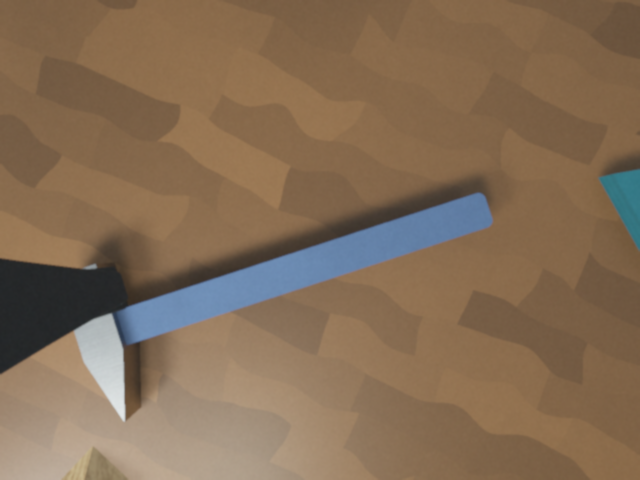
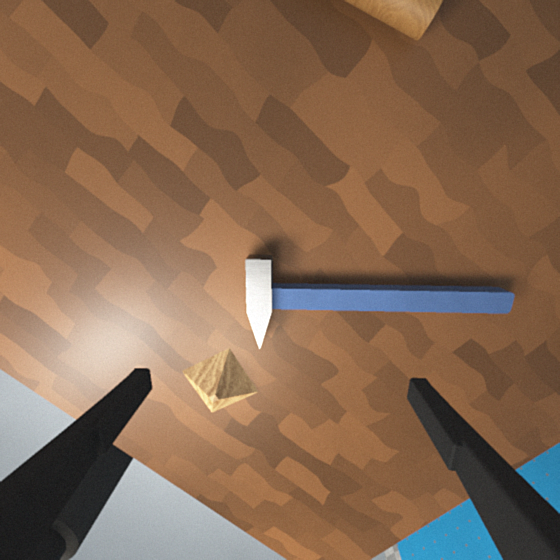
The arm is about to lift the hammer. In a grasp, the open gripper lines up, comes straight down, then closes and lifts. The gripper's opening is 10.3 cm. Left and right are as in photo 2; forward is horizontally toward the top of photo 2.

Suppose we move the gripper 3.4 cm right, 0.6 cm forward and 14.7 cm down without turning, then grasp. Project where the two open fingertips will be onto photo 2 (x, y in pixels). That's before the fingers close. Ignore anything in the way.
(265, 272) and (380, 274)

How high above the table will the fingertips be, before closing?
0.5 cm

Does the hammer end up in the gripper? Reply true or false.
false
